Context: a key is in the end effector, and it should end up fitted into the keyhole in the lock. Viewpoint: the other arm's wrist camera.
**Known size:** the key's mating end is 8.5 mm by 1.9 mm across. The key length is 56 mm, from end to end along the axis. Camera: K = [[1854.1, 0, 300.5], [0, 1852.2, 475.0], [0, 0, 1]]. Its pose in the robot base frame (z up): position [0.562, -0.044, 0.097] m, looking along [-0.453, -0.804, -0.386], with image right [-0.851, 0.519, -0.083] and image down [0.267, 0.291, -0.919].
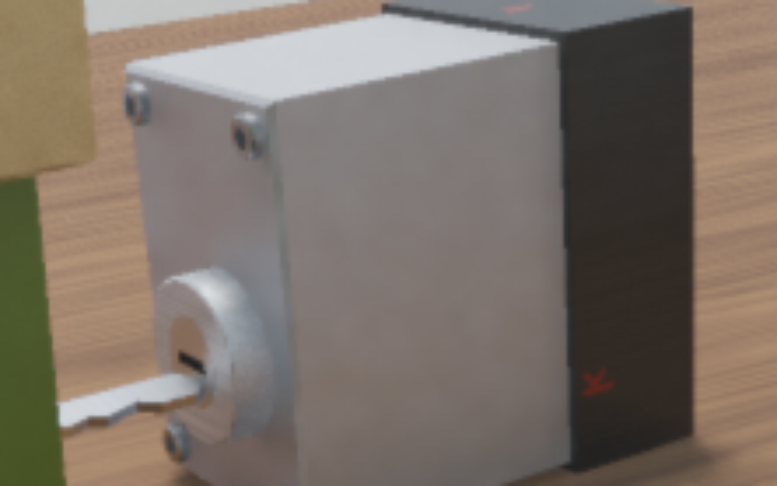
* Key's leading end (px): (201, 384)
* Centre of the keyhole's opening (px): (192, 362)
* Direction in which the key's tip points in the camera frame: [0.86, -0.26, 0.44]
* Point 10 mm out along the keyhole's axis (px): (133, 378)
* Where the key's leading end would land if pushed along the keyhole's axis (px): (202, 384)

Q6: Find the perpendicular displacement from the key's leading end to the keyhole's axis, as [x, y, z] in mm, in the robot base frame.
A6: [0.0, -2.7, 2.8]

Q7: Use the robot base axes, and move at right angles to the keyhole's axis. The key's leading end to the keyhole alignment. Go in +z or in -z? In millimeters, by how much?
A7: 2.8 mm +z

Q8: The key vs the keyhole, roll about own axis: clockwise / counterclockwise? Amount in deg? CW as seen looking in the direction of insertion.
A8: Hard to tell from this view: probably between 14.0° clockwise and 15.0° counterclockwise. I'd look again from closer, or from another side.

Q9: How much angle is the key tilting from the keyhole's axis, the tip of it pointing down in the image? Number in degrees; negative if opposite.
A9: 0.3

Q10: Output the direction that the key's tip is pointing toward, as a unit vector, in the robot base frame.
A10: [-1.00, 0.02, 0.00]

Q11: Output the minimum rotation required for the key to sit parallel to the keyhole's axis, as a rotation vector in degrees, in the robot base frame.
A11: [0, 0, 1]
